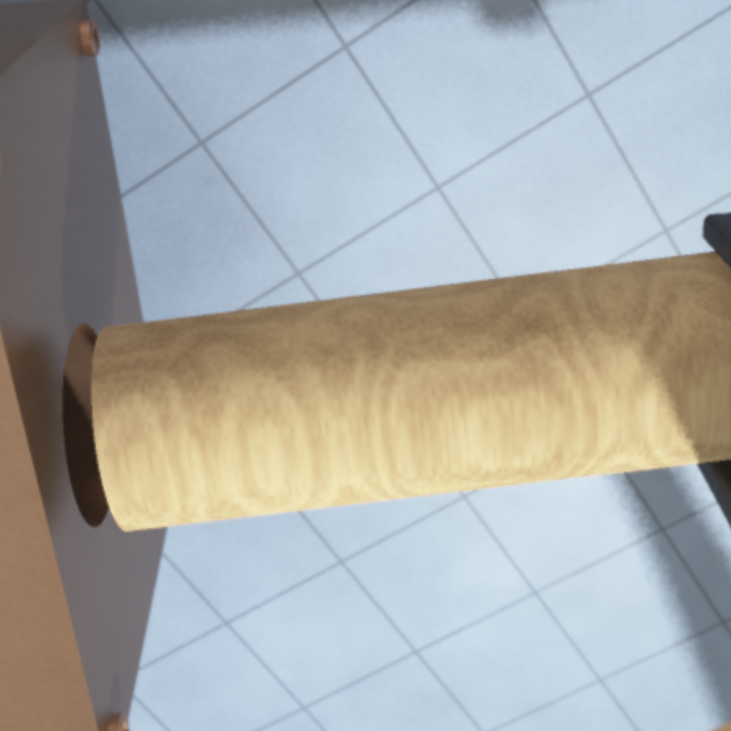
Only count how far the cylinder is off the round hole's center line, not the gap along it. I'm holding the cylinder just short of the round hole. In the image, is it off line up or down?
down
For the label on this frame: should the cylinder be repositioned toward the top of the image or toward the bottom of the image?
Top
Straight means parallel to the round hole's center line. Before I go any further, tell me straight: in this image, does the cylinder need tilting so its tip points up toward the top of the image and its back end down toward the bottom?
Yes
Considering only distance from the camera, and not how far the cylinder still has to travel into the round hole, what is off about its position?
It is too close to the camera
